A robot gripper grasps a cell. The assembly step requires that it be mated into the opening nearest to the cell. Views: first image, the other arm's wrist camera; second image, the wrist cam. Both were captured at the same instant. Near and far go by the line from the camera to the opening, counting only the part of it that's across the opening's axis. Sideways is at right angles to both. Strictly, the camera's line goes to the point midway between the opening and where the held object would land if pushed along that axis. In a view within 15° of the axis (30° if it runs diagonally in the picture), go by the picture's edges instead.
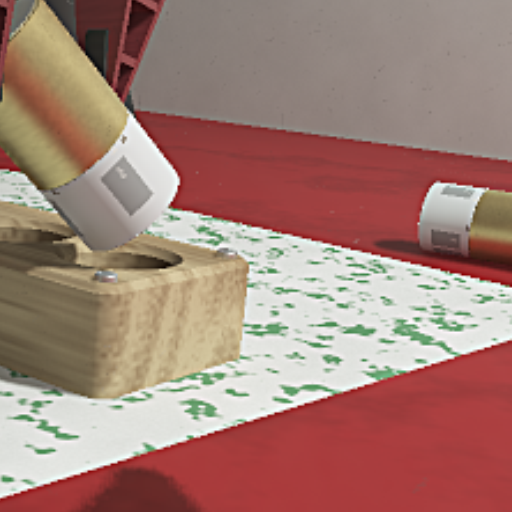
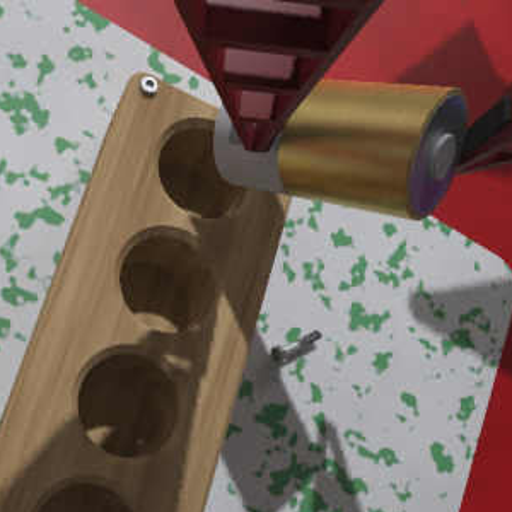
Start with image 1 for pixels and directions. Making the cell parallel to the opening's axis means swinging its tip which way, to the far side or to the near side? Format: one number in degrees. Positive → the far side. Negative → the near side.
-22

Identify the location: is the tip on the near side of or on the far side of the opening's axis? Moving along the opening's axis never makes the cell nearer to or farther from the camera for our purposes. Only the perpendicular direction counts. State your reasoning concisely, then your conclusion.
Image 1: tip at [131, 210], opening at [118, 255]
Image 2: tip at [244, 131], opening at [206, 169]
Let g be the gap along the axis, d the offset away from image 1's camera, and s the offset to the right in image 1
s ≈ 2.3 mm
In image 1 it looks 10.2 mm out along the axis: 0.98 g + 0.21 d = 10.2
In image 2 it looks 12.9 mm out along the axis: 0.6 g - 0.68 d + 0.42 s = 12.9
Solving: g = 11.9 mm, d = -7.0 mm
Final answer: Near side
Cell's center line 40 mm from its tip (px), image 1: [20, 73]
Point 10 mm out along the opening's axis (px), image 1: [121, 212]
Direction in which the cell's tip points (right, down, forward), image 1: [0.59, 0.64, 0.49]
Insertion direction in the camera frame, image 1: [-0.06, 0.95, 0.30]
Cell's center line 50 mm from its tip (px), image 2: [438, 157]
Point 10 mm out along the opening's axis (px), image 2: [221, 149]
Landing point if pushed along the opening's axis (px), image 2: [225, 156]
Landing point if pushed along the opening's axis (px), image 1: [128, 262]

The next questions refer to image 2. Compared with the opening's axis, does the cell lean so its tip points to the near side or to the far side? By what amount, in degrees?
Far side, 6 deg

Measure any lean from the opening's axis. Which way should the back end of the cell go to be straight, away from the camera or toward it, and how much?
Away from the camera, 6 degrees.
